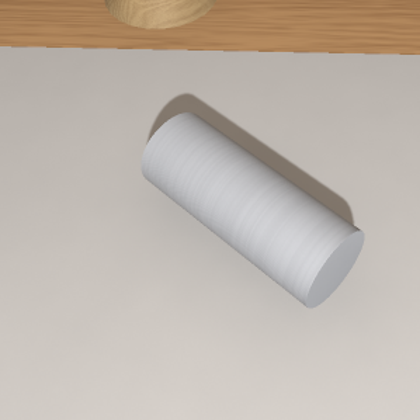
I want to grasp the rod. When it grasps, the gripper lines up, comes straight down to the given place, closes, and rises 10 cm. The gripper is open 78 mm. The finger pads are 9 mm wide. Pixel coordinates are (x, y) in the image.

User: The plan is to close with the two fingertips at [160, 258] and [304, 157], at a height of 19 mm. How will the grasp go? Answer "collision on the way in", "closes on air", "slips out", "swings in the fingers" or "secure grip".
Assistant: secure grip
